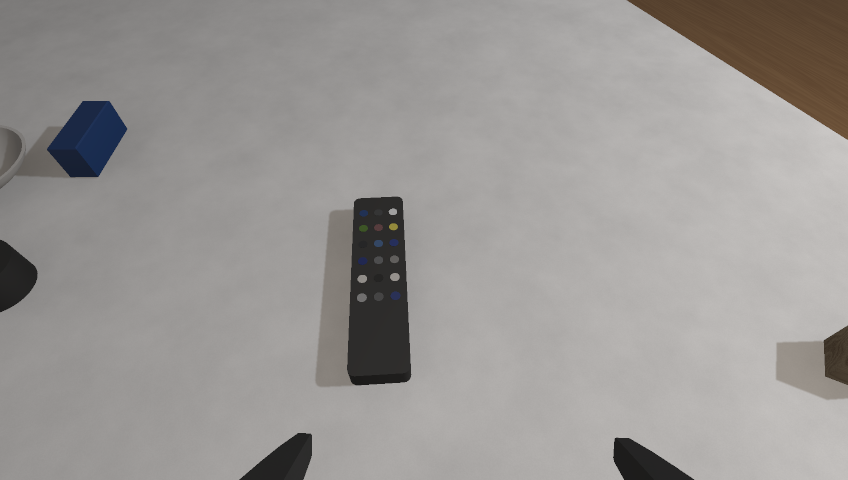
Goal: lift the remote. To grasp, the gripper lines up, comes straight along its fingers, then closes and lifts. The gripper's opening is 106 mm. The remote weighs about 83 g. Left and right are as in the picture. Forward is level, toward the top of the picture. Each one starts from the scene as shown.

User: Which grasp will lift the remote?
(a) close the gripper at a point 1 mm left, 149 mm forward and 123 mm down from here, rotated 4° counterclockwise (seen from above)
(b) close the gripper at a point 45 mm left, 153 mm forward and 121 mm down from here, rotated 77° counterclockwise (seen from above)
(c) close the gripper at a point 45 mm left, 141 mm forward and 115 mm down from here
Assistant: (c)

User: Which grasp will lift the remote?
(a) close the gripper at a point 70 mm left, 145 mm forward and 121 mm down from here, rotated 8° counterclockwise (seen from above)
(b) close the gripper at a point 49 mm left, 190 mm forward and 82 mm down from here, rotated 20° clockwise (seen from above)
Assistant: (a)

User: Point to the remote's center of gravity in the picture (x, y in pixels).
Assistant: (379, 279)

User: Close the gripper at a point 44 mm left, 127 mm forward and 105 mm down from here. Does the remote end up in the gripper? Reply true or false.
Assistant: false

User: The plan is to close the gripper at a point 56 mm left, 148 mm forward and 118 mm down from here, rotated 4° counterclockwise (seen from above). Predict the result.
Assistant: It's held firmly, and lifts cleanly.

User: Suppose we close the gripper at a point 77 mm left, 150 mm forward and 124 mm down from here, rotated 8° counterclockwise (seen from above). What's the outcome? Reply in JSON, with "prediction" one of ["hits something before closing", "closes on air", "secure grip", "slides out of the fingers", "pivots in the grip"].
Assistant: {"prediction": "hits something before closing"}

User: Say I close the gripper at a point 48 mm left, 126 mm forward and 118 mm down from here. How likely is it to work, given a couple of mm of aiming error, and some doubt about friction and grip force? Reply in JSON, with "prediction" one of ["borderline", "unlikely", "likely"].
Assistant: {"prediction": "likely"}
